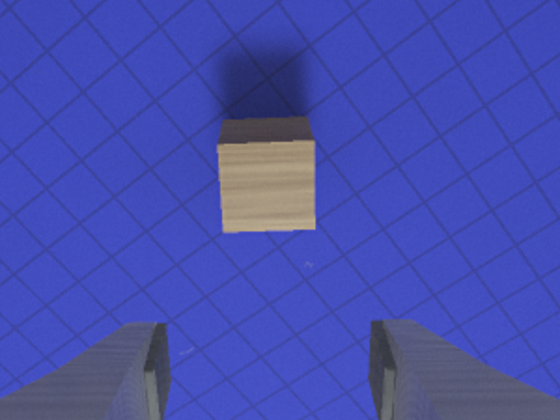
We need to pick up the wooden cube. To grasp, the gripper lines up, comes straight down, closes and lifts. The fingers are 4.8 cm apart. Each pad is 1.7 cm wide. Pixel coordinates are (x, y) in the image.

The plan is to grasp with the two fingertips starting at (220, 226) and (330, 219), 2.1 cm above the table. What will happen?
It's held firmly, and lifts cleanly.
